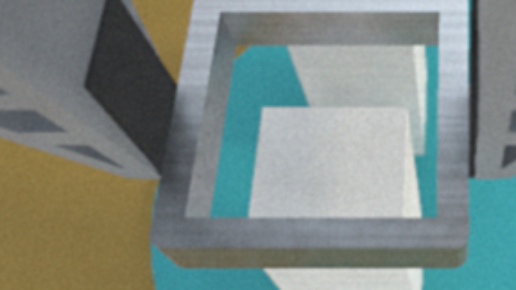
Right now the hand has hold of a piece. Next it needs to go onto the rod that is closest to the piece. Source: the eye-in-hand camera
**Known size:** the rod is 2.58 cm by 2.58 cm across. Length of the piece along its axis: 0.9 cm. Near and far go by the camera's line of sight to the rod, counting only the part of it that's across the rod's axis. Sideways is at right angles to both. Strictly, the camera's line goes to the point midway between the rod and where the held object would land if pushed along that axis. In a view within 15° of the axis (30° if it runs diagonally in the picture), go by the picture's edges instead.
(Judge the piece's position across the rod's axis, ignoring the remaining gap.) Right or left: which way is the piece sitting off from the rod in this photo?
right
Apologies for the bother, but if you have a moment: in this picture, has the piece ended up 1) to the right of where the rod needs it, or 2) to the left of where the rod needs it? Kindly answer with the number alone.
1
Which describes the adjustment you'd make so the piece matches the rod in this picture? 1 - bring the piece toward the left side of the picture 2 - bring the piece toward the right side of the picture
1
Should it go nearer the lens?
No
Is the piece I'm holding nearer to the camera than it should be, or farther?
It's nearer than it should be.
